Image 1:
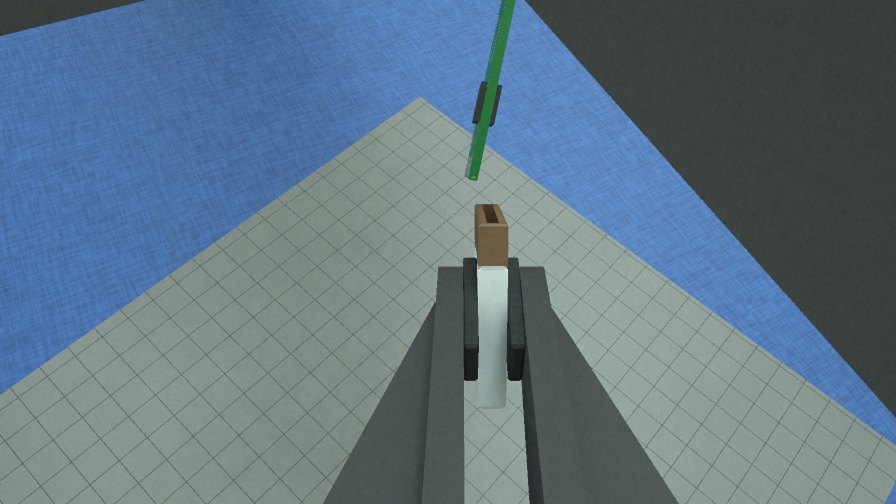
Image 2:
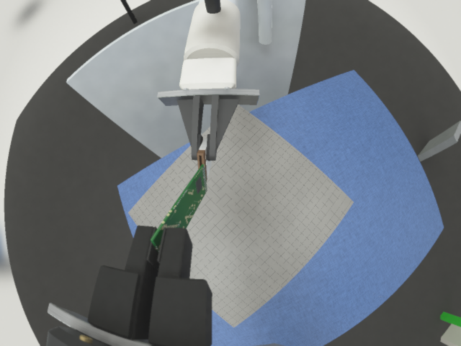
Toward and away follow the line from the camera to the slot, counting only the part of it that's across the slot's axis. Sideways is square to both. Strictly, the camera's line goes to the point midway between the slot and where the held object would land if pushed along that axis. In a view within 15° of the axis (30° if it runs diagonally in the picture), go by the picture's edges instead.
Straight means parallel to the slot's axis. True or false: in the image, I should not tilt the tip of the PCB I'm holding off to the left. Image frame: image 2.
False
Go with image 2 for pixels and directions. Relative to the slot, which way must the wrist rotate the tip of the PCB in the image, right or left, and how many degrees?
Left, 10 degrees
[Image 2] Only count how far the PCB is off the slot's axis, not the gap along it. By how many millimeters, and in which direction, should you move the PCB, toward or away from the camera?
2 mm toward the camera
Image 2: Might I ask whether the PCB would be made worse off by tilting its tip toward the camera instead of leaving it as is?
Yes
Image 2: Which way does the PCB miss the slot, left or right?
right
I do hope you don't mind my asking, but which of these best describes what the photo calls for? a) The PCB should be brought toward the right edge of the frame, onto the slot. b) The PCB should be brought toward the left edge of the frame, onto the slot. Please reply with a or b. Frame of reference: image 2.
b
